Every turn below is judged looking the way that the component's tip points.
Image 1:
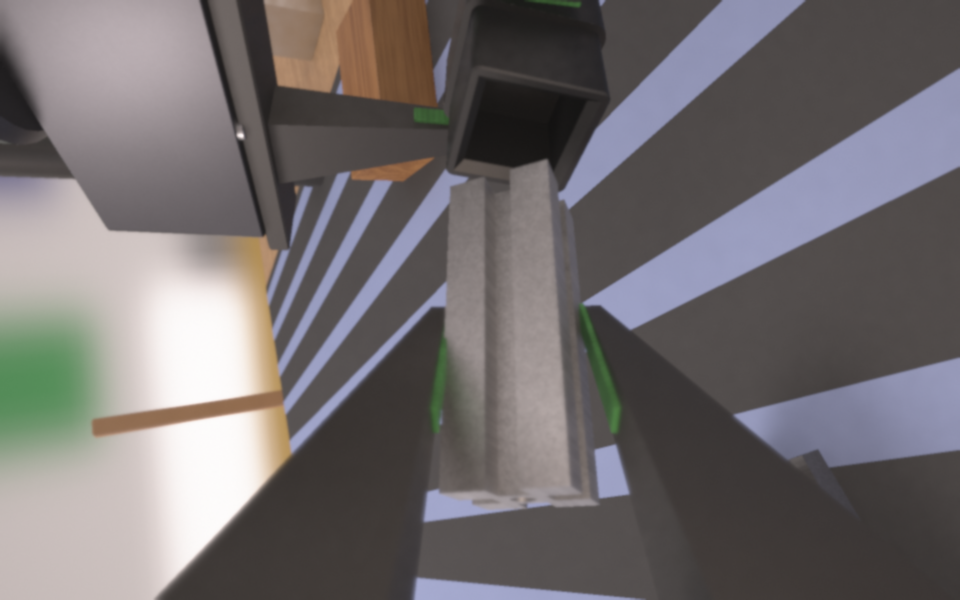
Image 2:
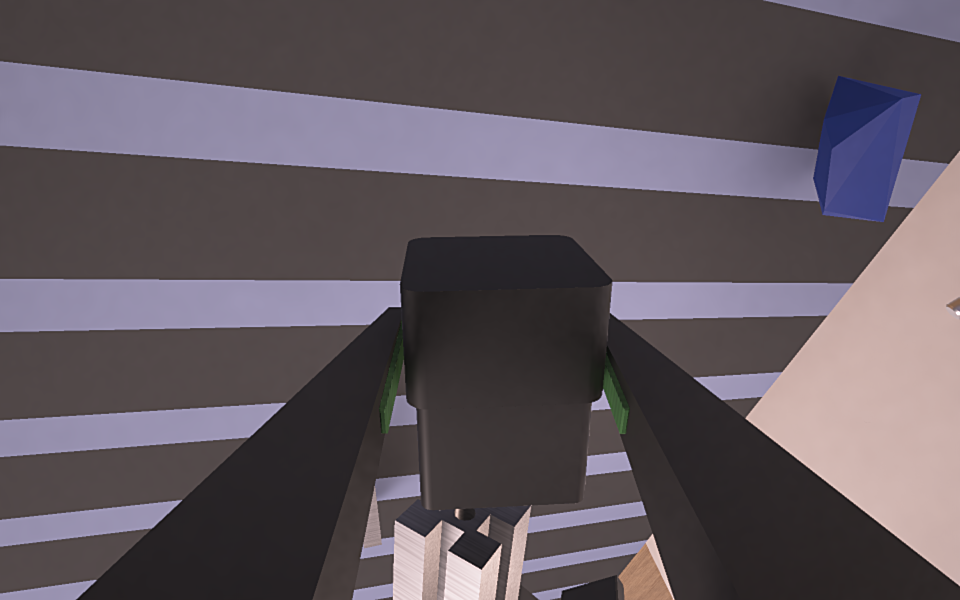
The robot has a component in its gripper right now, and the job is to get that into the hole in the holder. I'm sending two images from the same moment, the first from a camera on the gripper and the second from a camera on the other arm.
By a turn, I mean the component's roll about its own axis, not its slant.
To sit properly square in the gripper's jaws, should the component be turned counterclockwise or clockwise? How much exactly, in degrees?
21 deg clockwise
